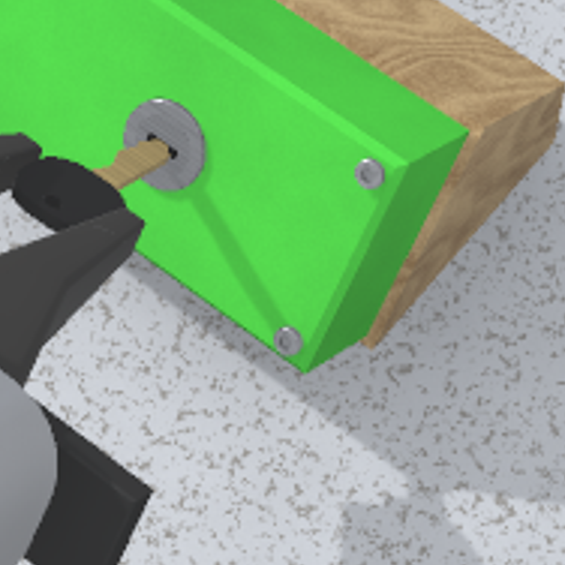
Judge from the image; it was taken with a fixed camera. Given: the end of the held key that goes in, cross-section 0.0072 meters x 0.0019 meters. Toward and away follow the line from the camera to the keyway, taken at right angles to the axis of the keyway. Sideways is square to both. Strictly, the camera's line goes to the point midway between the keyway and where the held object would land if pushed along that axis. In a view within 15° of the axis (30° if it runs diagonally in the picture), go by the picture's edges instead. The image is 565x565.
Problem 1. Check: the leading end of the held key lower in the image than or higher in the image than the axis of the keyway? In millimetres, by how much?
higher, 0.1 mm
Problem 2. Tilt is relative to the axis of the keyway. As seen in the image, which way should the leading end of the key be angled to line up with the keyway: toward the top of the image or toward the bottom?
bottom
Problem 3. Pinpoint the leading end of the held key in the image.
(161, 145)
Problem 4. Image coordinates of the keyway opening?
(162, 145)
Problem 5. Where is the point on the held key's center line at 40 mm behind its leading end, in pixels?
(54, 205)
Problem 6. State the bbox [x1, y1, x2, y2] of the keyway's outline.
[145, 131, 178, 160]
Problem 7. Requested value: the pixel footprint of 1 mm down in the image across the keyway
5.0
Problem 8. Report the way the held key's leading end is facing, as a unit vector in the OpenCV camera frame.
[0.50, -0.22, 0.84]
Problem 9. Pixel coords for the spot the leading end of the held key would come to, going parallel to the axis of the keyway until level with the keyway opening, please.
(162, 145)
